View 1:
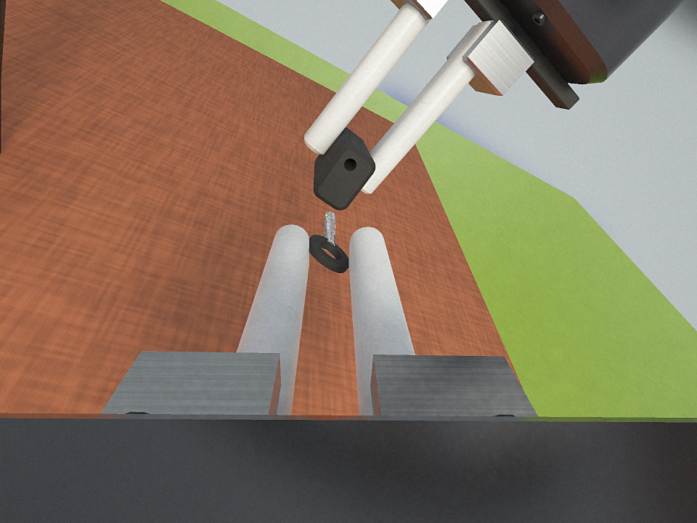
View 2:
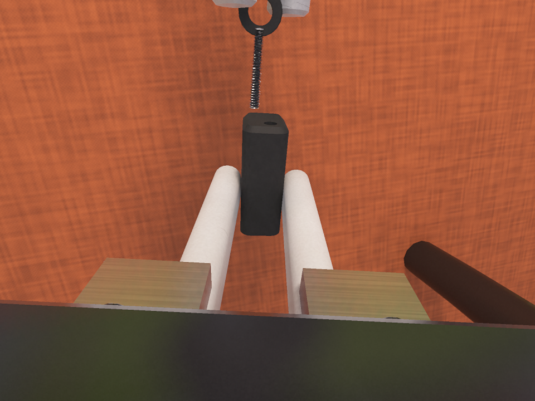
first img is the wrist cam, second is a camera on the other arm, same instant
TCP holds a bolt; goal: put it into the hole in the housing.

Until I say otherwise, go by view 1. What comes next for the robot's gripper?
Move the bolt 10.4 mm to the right and 18.0 mm nearer to the camera. Then slide it straight in.
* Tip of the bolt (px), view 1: [329, 215]
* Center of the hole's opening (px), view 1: [350, 164]
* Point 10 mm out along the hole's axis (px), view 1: [352, 171]
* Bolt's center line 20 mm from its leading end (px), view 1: [329, 237]
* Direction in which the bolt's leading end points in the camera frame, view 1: [-0.03, -0.46, 0.89]
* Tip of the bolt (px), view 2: [254, 108]
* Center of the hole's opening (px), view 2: [270, 123]
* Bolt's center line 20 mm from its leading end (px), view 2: [257, 51]
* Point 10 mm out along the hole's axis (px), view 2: [272, 92]
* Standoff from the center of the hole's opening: 0.7 mm
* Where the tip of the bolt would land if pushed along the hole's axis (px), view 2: [254, 110]
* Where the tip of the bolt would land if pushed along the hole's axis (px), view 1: [329, 215]
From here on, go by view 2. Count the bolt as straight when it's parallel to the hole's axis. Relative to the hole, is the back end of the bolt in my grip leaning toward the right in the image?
Yes
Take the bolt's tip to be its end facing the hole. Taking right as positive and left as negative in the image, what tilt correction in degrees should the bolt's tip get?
2°
